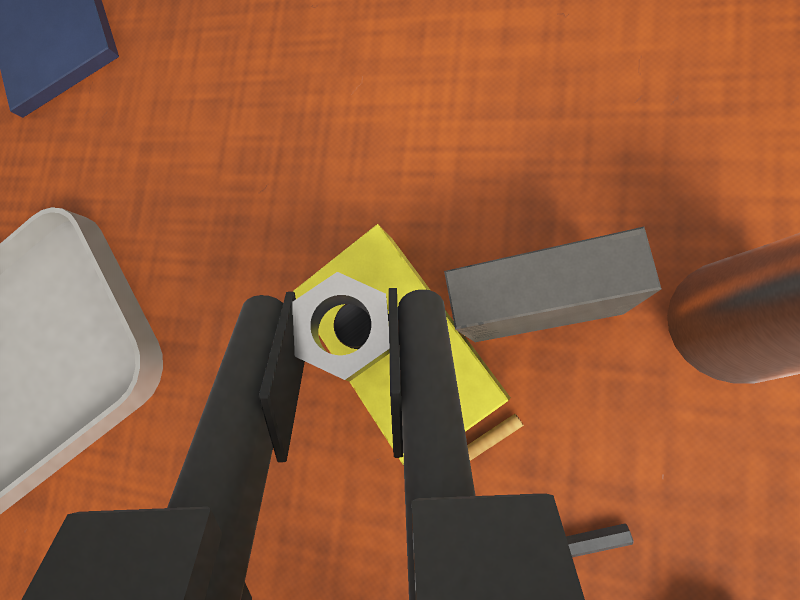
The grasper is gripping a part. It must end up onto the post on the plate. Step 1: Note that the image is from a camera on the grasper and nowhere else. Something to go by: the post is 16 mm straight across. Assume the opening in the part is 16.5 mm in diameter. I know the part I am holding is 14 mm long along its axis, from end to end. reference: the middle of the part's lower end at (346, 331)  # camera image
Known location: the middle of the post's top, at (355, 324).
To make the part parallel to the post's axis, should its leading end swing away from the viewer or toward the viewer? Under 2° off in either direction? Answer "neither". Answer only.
toward

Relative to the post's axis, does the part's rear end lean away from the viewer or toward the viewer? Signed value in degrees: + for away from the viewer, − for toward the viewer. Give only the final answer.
-13

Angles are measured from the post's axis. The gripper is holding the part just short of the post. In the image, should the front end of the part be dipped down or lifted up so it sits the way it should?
up

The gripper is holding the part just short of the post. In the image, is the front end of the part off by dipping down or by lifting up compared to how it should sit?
down

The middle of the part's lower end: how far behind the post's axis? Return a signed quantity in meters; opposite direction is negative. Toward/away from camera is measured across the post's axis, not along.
-0.003

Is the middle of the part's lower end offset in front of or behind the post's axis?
in front

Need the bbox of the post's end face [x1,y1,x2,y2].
[334, 302, 376, 346]

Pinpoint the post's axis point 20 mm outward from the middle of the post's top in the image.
(331, 316)

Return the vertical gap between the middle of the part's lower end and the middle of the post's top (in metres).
0.013

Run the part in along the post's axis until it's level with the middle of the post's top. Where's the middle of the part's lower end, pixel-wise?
(360, 334)

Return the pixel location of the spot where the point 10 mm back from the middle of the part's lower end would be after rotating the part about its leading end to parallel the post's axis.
(333, 328)
